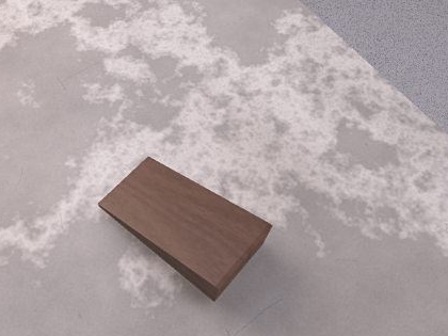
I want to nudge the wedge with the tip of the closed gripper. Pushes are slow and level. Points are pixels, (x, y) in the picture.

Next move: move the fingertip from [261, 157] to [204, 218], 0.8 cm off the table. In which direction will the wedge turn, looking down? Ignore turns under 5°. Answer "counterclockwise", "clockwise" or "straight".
straight
